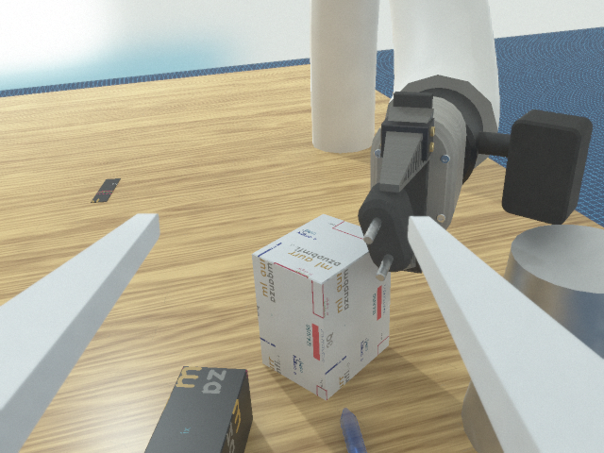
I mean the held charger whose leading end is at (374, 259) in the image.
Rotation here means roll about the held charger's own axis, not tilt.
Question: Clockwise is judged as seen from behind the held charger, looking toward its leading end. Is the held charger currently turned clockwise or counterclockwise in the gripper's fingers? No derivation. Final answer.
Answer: clockwise
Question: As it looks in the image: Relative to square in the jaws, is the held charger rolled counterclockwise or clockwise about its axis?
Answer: counterclockwise
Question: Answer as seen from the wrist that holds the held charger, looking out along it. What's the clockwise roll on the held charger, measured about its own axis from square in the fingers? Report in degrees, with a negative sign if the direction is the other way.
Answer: 16.7
